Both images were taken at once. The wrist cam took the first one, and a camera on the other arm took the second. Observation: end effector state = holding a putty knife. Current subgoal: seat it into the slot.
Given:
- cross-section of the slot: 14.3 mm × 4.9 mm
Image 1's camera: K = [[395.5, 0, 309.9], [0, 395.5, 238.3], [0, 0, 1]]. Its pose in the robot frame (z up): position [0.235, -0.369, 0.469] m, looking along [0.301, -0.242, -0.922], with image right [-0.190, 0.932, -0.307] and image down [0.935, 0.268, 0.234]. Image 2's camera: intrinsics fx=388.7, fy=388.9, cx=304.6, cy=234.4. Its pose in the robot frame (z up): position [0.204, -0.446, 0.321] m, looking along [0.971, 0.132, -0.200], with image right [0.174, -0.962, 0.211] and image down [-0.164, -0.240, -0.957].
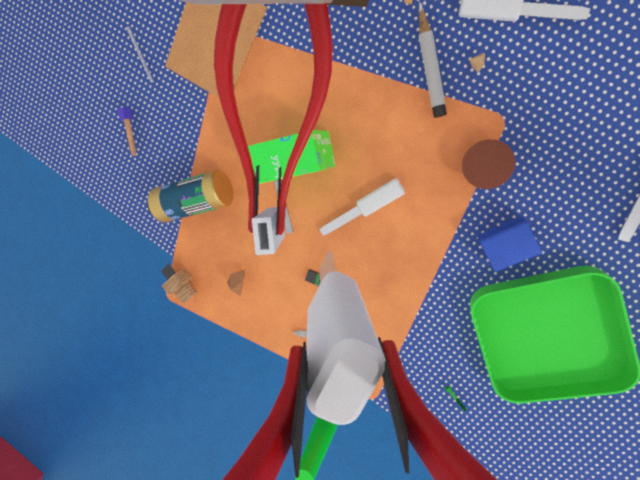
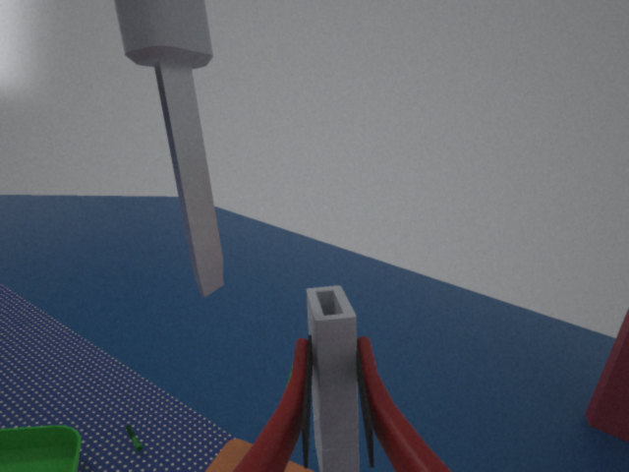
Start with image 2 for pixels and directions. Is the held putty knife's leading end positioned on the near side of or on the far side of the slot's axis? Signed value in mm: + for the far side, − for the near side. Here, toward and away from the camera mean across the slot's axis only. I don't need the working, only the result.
+14.3

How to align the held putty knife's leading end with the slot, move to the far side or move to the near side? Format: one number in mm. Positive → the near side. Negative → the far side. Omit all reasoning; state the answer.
+14.3

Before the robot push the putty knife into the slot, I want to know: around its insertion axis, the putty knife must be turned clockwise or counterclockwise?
Counterclockwise

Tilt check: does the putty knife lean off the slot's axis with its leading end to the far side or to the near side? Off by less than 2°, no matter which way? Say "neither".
neither

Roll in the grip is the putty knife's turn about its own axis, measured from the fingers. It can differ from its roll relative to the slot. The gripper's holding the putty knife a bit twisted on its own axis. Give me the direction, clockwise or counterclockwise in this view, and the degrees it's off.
Clockwise, 30.6°

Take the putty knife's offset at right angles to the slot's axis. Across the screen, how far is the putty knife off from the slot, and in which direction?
31.2 mm to the left

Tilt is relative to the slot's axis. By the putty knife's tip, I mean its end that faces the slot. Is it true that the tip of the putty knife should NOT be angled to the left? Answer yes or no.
no

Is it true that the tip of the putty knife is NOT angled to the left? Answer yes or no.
yes
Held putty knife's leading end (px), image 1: (325, 257)
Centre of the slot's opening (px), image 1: (263, 236)
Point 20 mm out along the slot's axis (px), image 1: (256, 243)
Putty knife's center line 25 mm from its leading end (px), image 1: (327, 271)
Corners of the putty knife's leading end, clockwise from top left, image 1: (328, 250), (329, 250), (322, 265), (320, 264)
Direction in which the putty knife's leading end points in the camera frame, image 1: [0.00, -0.21, 0.98]
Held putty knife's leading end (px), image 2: (212, 291)
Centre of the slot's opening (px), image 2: (329, 301)
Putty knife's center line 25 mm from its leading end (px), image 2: (197, 205)
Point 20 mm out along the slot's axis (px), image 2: (326, 227)
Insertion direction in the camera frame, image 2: [0.05, 0.96, 0.27]
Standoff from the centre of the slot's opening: 0.2 mm
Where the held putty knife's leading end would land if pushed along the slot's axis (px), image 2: (213, 291)
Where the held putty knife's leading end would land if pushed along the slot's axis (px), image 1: (325, 257)

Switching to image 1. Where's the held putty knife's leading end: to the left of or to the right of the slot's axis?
Right

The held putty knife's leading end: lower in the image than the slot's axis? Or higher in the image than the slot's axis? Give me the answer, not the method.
Lower
